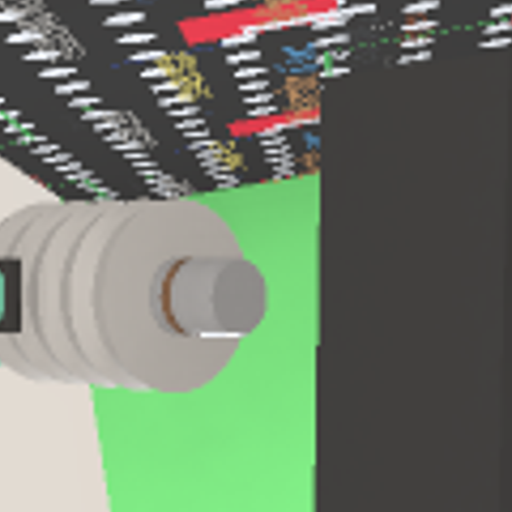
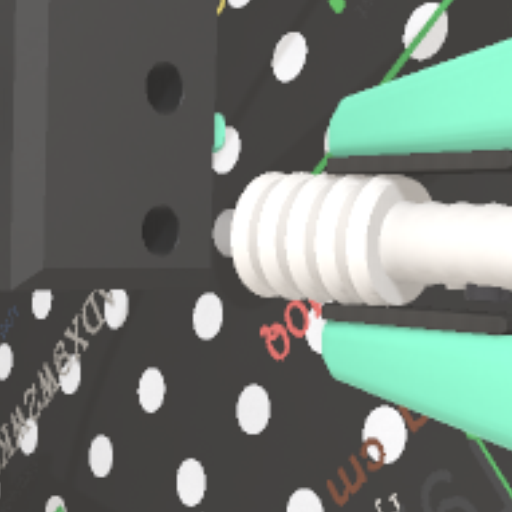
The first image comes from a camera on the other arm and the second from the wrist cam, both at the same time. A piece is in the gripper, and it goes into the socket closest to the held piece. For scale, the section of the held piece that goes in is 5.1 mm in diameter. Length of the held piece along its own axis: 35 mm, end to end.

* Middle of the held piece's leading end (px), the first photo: [240, 297]
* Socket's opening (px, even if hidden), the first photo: [371, 276]
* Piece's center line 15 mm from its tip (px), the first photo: [93, 293]
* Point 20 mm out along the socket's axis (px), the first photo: [158, 282]
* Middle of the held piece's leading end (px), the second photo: [228, 232]
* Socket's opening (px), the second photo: [161, 230]
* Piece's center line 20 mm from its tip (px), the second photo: [388, 241]
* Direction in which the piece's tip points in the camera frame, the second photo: [-0.67, -0.09, 0.74]
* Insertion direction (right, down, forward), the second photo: [-0.65, -0.06, 0.76]
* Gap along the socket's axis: 12 mm
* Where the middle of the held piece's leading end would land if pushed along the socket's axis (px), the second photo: [154, 231]
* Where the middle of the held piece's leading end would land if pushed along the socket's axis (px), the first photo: [370, 295]
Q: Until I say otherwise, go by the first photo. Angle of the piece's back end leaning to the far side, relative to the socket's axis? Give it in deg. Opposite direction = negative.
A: -1
